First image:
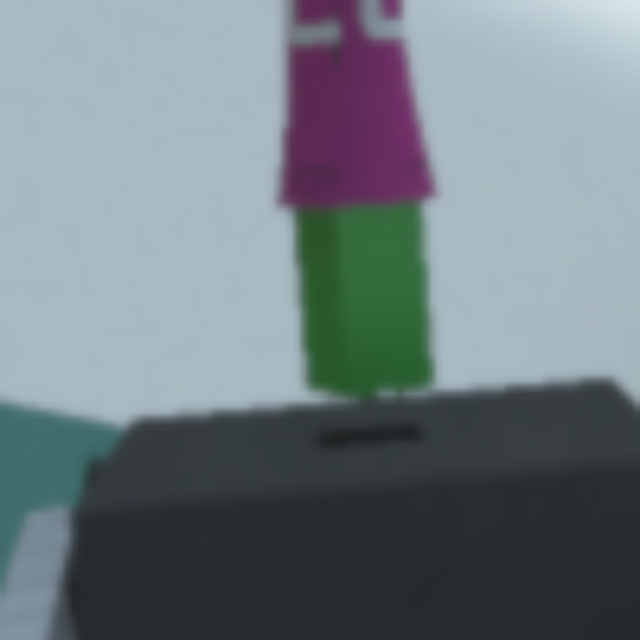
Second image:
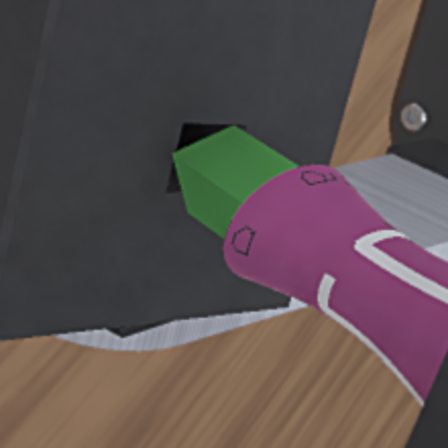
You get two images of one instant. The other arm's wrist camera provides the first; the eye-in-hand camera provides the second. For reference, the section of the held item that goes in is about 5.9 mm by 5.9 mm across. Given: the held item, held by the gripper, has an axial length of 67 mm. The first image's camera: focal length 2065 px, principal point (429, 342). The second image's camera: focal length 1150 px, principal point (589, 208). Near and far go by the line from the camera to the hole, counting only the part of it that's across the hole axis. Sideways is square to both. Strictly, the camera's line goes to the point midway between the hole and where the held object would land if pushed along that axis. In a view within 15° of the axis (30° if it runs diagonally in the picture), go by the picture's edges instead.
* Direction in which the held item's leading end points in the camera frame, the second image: [-0.74, -0.40, 0.55]
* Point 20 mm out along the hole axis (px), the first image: (341, 107)
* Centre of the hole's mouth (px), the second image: (206, 158)
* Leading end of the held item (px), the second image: (209, 167)
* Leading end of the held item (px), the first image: (369, 389)
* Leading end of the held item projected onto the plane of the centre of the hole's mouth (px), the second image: (192, 155)
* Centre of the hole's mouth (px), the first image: (370, 435)
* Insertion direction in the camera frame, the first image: [0.08, 0.99, 0.12]
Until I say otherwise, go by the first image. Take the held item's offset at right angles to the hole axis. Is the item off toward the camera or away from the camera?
away from the camera
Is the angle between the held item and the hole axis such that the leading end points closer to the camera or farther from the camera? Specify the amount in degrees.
Closer, 1°
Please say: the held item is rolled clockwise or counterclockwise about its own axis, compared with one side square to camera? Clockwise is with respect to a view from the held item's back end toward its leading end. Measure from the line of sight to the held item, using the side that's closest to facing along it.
Counterclockwise
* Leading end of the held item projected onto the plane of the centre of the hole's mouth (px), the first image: (373, 431)
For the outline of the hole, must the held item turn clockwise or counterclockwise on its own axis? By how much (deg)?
Clockwise, 28°
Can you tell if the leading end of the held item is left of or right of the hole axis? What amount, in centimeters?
Right, 0.02 cm
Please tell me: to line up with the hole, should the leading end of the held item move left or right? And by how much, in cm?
Left, 0.02 cm
